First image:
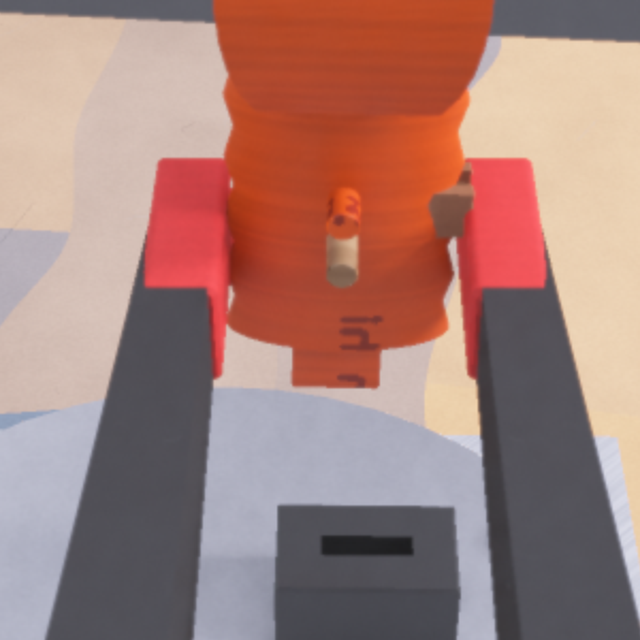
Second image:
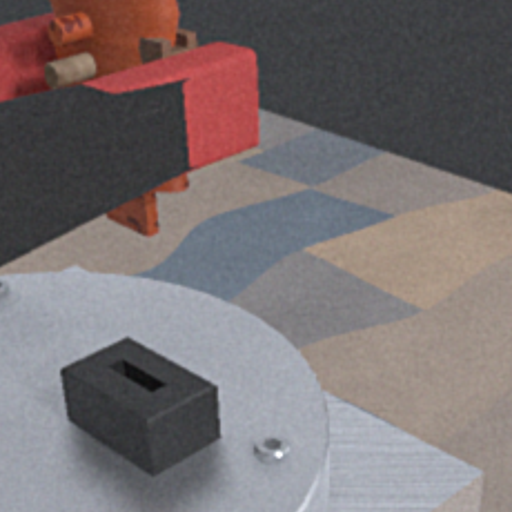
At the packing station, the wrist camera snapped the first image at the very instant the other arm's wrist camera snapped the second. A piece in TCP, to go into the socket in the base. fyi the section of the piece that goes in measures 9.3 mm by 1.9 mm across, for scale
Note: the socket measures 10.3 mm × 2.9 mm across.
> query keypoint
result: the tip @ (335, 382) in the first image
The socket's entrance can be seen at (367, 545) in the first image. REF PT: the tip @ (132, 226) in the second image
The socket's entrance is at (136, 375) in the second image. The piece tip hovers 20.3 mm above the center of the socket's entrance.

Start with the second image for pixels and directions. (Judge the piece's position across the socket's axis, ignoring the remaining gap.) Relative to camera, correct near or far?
Near
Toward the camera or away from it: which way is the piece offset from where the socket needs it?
Away
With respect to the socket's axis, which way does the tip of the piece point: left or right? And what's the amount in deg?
Left, 1 deg
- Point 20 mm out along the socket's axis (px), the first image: (371, 416)
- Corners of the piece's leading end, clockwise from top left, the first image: (294, 375), (376, 377), (376, 388), (293, 386)
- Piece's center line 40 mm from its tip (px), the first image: (348, 64)
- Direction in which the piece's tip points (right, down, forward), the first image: [-0.03, 0.79, 0.62]
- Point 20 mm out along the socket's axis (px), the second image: (122, 247)
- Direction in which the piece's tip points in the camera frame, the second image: [0.04, 0.81, 0.58]
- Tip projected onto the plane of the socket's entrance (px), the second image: (146, 353)
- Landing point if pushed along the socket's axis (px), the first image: (333, 512)
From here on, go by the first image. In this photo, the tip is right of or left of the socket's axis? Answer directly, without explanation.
Left
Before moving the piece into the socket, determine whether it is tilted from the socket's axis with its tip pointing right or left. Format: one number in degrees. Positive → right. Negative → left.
-1
